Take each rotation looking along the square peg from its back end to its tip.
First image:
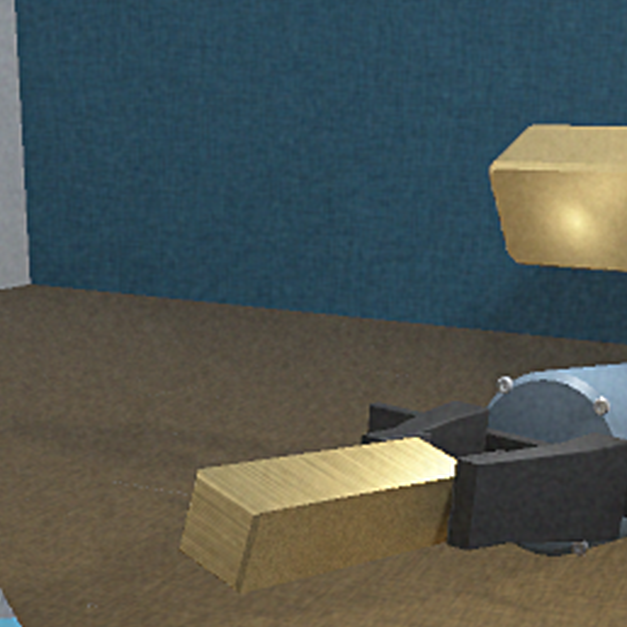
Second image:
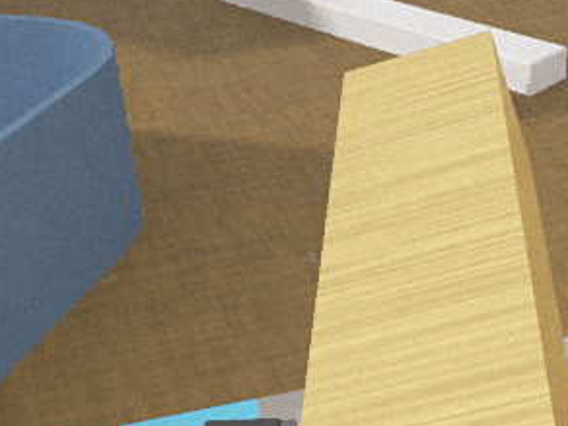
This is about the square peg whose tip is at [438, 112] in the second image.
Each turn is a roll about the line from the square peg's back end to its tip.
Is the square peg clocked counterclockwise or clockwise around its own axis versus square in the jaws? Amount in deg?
15 deg counterclockwise
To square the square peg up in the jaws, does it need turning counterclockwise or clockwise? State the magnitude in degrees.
15 deg clockwise
